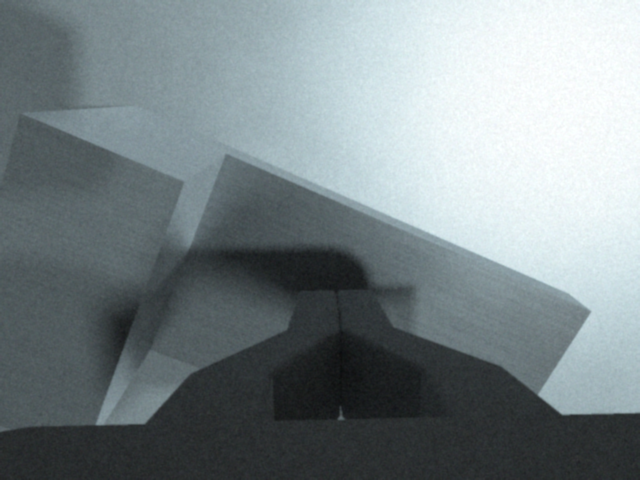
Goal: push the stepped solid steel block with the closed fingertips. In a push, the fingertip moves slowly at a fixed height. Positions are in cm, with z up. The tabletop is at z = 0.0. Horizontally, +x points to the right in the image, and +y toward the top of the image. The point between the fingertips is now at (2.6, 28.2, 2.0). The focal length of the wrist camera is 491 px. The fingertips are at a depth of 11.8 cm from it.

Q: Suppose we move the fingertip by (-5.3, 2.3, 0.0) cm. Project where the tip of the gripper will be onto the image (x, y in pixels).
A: (101, 240)

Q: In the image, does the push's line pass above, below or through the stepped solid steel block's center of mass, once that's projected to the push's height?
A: Through it

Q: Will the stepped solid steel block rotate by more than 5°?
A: No.
